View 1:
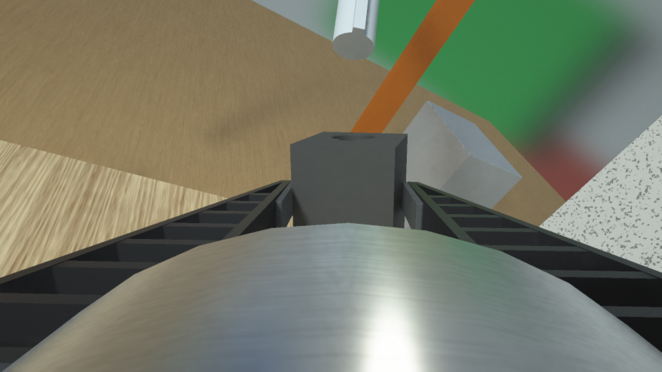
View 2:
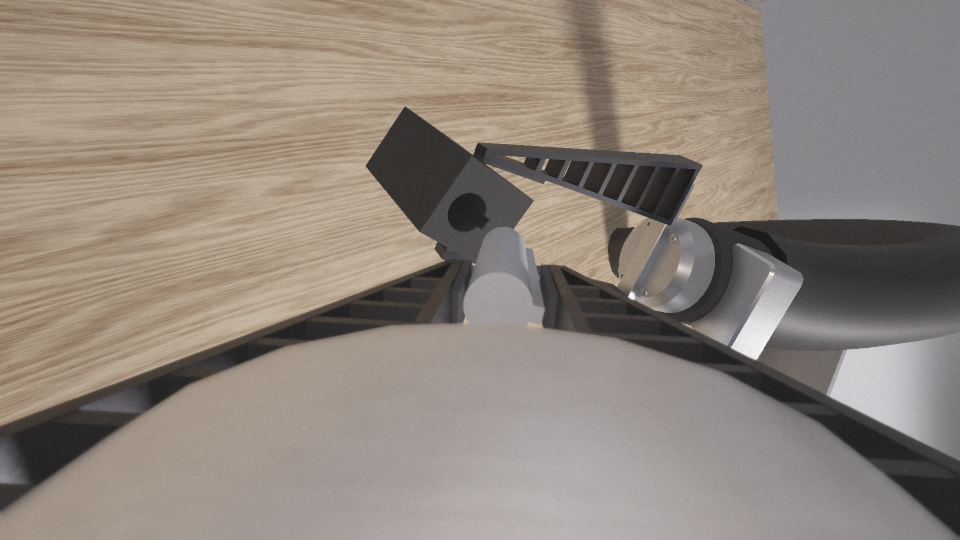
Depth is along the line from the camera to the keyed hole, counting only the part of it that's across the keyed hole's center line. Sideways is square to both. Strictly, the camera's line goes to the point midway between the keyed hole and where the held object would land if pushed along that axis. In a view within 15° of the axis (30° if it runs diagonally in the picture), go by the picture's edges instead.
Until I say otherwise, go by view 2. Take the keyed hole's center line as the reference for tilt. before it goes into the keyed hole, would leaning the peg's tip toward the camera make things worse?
no
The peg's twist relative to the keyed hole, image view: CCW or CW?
CCW
